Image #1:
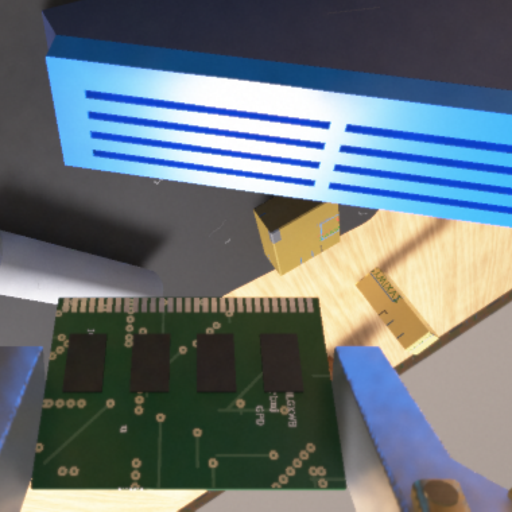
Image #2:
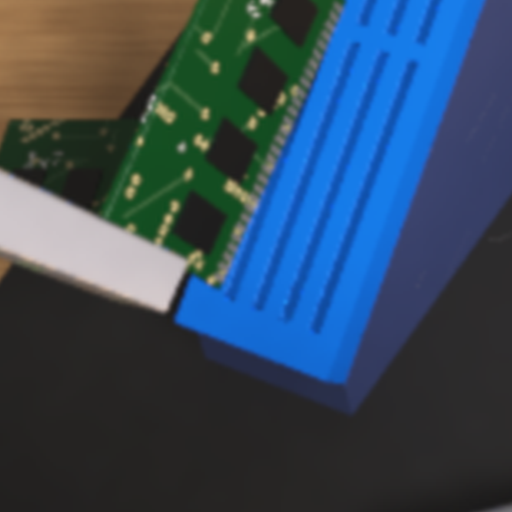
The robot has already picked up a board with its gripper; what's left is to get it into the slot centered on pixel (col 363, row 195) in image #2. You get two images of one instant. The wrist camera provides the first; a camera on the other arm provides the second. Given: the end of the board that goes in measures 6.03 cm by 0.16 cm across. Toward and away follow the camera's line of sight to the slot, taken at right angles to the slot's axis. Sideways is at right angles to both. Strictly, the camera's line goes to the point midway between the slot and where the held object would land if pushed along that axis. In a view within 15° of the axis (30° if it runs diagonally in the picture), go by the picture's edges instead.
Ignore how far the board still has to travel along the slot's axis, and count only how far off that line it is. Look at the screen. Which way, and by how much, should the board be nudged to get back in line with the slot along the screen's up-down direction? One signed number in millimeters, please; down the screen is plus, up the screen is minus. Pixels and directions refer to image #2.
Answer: +3 mm
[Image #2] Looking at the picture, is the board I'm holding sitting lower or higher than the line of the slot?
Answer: higher
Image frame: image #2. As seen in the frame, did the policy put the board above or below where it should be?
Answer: Above
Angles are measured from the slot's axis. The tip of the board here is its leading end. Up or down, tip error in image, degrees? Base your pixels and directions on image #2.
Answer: Down 9°
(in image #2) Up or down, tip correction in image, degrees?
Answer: Up 9°
